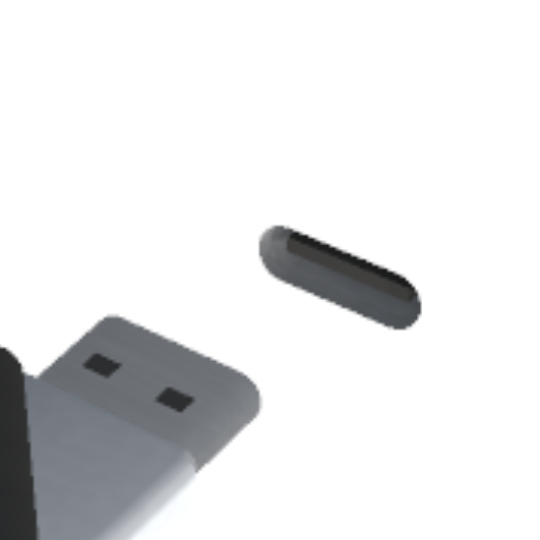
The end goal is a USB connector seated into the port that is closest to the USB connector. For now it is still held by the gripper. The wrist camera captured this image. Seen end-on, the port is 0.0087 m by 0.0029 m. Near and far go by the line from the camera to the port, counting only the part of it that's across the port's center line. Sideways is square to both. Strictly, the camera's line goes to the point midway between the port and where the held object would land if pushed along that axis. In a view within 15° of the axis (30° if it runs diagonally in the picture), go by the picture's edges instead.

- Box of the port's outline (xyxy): [258, 227, 421, 328]
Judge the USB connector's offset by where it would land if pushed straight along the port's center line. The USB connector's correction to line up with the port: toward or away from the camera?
Away
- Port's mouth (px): (338,277)
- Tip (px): (181,364)
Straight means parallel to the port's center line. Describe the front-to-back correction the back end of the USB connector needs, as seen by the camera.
Leaning toward the camera
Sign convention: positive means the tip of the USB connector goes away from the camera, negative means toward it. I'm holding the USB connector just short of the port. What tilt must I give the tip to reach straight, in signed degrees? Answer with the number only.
3.3
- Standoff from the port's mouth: 15.1 mm
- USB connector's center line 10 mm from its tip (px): (41,493)
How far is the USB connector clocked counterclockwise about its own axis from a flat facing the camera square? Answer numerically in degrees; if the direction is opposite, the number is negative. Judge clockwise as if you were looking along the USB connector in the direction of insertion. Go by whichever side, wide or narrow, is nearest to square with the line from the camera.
32.1
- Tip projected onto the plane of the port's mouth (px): (366,207)
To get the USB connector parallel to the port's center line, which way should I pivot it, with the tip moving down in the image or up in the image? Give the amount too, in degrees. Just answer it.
Down, 1.8 deg
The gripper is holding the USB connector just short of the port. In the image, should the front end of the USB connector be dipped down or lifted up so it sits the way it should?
down
